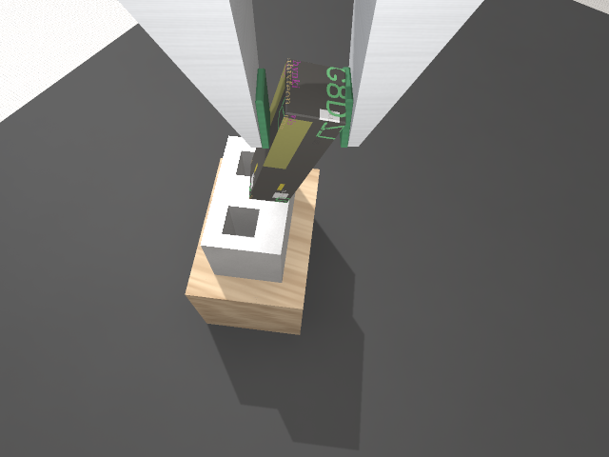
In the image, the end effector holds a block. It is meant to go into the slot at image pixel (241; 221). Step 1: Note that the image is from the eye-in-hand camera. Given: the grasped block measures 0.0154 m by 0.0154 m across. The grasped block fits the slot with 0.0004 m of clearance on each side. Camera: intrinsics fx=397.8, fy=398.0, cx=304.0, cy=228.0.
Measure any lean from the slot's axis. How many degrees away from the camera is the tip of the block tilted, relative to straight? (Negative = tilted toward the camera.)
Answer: 15°
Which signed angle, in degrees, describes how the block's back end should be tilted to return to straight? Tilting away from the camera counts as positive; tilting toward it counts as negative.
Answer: +15°
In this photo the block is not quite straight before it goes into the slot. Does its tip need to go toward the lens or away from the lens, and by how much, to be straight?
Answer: Toward the lens, 15°
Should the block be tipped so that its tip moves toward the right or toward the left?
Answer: Its tip should move toward the right.
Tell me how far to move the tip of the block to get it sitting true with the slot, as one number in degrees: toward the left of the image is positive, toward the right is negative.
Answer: -11°
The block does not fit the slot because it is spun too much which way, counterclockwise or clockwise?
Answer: counterclockwise
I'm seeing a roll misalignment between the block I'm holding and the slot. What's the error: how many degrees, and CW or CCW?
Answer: 7° CCW
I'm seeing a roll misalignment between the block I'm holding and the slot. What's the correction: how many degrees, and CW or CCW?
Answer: 7° CW
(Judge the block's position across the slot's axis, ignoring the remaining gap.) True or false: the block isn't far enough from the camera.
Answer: True
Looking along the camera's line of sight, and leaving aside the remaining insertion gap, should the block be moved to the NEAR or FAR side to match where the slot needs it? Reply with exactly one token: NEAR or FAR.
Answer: FAR
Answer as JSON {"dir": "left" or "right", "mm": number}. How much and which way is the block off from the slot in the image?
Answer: {"dir": "right", "mm": 14.8}
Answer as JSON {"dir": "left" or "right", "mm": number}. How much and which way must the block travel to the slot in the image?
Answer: {"dir": "left", "mm": 14.8}
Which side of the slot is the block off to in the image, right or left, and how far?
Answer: Right, 14.8 mm
